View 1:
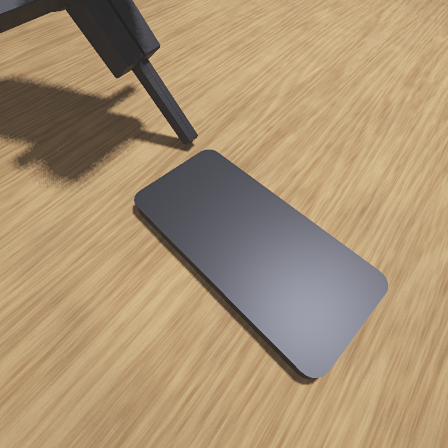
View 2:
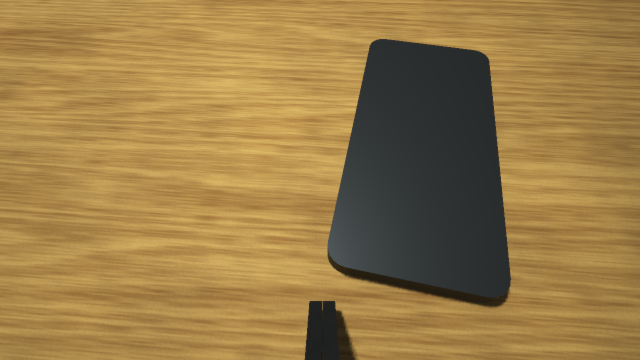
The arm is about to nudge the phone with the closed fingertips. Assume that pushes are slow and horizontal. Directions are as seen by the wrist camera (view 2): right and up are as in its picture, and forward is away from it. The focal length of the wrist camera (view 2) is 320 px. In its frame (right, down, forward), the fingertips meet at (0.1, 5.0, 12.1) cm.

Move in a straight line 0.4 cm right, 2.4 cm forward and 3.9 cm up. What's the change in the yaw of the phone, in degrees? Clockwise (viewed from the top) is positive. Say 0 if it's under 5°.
10

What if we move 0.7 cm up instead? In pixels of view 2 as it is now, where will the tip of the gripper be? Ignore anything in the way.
(322, 294)
